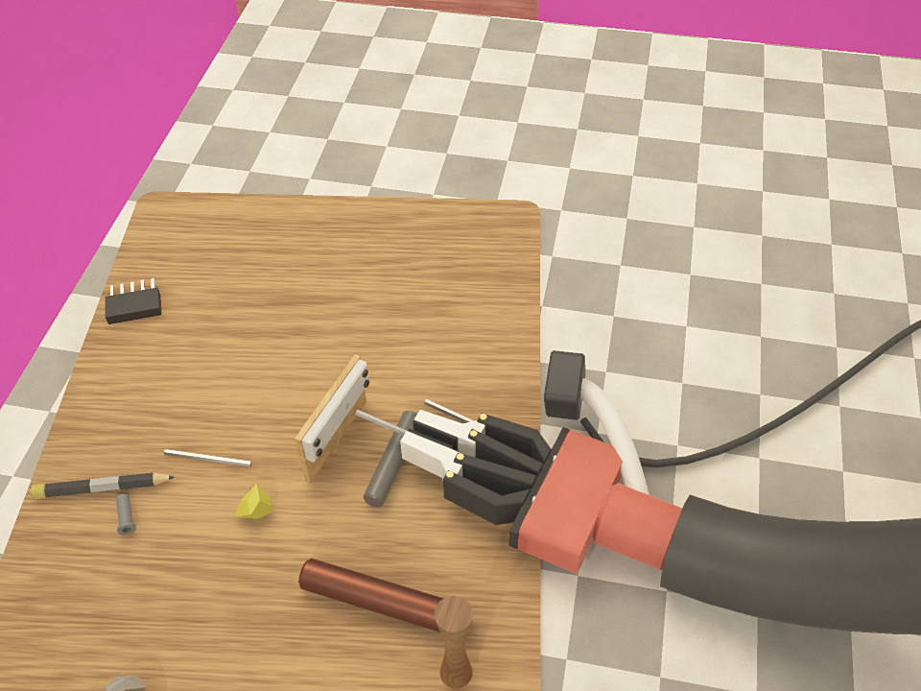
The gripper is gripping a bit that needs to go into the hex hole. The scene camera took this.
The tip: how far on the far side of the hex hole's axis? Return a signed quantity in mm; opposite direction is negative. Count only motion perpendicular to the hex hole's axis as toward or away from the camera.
2.3
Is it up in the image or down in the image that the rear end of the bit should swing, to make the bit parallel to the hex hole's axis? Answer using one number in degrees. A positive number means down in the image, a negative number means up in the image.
-1
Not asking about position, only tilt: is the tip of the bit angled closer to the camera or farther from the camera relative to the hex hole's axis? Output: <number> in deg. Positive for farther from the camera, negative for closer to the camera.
-15
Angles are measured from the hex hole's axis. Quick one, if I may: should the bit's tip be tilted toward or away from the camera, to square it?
Away
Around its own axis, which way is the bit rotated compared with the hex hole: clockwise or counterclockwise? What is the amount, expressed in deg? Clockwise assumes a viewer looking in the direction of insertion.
Hard to tell from this view: somewhere between 56° clockwise and 17° counterclockwise. A closer look or another angle would help.
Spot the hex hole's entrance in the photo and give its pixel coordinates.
(347, 406)
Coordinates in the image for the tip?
(356, 412)
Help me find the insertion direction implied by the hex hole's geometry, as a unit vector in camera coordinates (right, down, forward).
[-0.90, -0.33, 0.29]
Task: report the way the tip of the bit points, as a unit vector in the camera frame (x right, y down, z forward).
[-0.92, -0.39, 0.04]
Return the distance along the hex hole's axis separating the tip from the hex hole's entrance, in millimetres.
6.3 mm
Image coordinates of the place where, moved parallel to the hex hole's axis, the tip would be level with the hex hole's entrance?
(348, 408)
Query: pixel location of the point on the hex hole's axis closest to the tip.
(355, 409)
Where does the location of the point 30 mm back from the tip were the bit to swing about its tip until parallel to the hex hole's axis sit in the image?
(395, 427)
